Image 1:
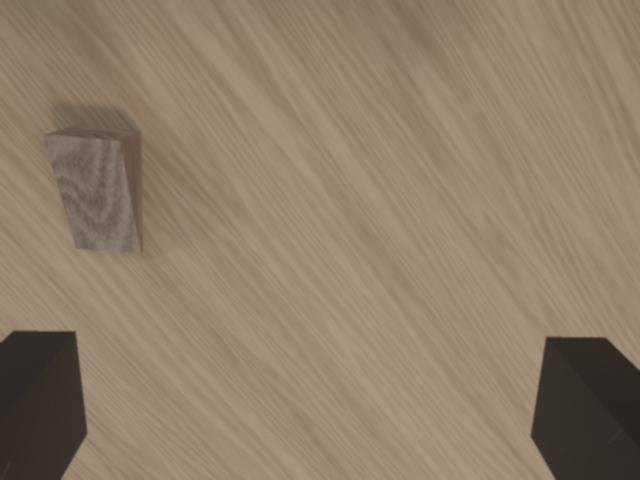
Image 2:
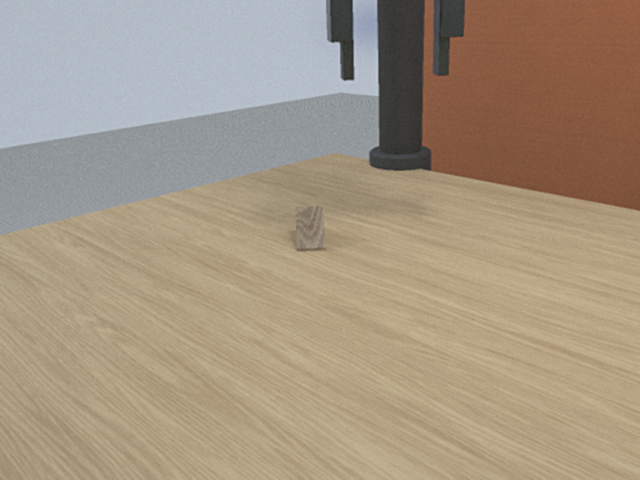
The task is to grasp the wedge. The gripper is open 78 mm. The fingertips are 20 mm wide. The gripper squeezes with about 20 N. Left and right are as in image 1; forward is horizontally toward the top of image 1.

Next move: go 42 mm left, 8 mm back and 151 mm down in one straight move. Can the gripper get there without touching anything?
No.
